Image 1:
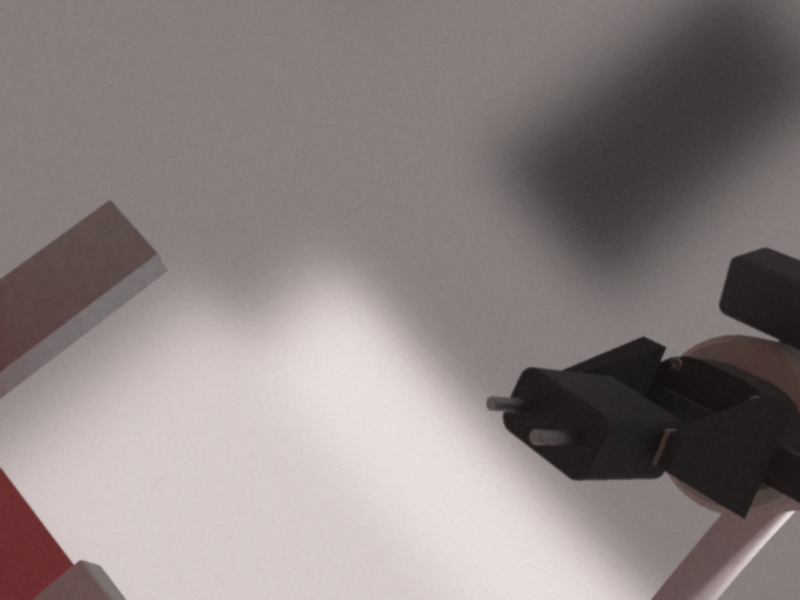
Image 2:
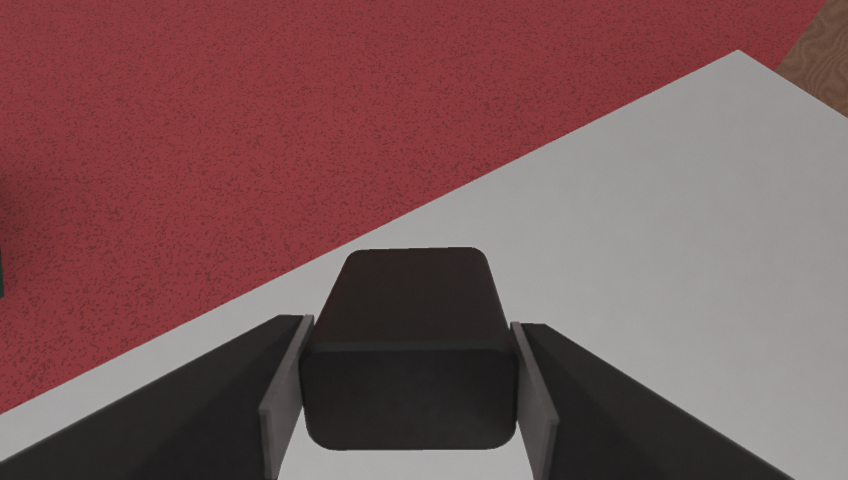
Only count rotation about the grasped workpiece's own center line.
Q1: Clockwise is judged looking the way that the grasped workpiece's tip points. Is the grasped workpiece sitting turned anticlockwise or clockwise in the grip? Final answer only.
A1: Anticlockwise
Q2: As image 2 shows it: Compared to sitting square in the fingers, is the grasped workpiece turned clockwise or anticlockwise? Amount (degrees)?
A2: 4.2 deg anticlockwise
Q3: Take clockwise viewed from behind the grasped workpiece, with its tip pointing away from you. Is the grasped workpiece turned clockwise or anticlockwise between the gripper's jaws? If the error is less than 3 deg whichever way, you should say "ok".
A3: Anticlockwise
